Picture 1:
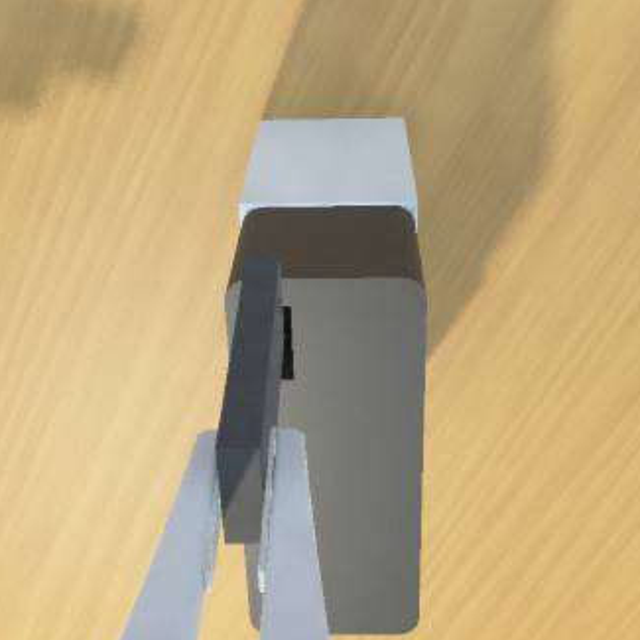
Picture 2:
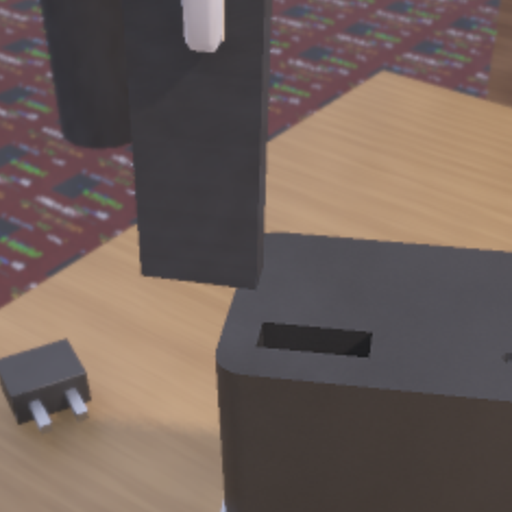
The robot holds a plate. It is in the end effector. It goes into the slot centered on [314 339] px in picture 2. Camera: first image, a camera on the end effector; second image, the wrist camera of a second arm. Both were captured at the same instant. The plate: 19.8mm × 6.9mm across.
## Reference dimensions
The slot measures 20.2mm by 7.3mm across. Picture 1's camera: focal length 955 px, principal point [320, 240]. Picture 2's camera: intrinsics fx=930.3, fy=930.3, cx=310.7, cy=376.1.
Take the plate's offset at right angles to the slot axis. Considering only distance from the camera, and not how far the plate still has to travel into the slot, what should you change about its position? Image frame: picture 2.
Move it closer to the camera

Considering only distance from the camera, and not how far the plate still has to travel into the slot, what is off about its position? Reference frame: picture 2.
It is too far from the camera

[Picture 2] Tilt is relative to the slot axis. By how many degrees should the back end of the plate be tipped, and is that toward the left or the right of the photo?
3°, toward the left.

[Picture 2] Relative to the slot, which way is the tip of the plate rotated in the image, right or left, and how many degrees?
Left, 3 degrees

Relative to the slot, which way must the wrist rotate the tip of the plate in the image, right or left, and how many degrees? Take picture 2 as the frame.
Right, 3 degrees

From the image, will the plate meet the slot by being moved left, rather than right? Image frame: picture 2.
No
